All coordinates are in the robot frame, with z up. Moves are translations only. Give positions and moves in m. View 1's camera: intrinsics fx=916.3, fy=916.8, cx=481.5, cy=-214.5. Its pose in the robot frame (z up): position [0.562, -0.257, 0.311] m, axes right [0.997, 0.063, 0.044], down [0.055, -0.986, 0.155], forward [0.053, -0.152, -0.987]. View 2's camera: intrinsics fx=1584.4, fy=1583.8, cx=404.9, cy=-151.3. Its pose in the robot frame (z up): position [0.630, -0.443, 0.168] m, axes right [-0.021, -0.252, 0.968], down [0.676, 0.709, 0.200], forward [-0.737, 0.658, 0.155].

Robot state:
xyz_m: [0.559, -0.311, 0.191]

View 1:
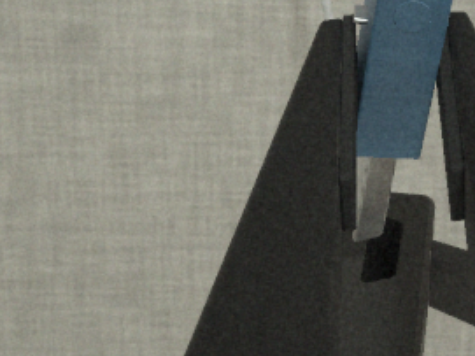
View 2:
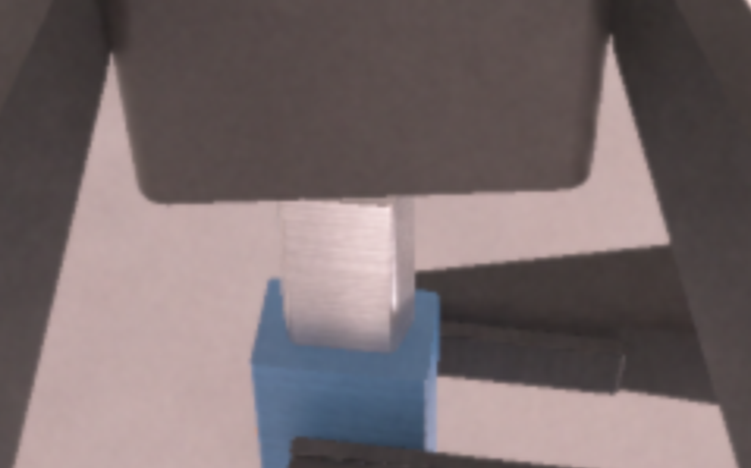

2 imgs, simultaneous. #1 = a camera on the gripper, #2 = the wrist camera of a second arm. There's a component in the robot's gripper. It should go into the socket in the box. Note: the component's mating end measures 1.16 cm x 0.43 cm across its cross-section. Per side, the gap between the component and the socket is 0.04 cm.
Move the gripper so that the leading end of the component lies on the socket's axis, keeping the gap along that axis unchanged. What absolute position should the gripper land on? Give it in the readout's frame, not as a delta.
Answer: [0.561, -0.310, 0.188]
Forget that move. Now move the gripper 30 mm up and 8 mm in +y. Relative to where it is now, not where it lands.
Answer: [0.000, 0.008, 0.030]
